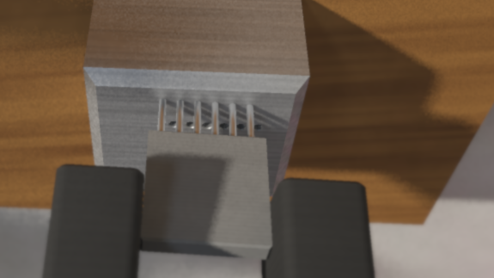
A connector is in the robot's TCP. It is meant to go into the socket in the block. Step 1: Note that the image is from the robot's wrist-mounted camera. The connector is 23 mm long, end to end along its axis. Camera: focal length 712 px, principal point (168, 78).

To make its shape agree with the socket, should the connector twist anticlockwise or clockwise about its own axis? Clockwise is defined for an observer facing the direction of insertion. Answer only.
Anticlockwise
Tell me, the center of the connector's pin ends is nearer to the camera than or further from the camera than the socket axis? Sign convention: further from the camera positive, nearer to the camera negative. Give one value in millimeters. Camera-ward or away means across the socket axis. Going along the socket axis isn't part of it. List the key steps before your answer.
Tip at (206, 103), socket at (215, 126)
Gap along the axis ≈ 0.1 mm
Pushed straight in, it lands at (206, 102)
Its miss has a component of 23.2 px nearer to the camera
Scale that way ≈ 4.12 px/mm
Offset = 23.2 / 4.12 = 5.6 mm
Answer: -5.6
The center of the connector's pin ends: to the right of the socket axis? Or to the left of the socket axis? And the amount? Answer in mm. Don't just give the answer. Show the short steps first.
Tip at (206, 103), socket at (215, 126)
Gap along the axis ≈ 0.1 mm
Pushed straight in, it lands at (206, 102)
Its miss has a component of 9.3 px to the left
Scale that way ≈ 6.74 px/mm
Offset = 9.3 / 6.74 = 1.4 mm
Answer: 1.4 mm left
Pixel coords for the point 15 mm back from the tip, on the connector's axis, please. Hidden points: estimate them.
(205, 192)
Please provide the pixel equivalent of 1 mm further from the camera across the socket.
4.0
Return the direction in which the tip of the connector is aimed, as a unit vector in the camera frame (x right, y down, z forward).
[0.04, -0.76, 0.65]
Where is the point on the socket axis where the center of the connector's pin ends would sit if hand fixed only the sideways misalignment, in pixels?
(215, 126)
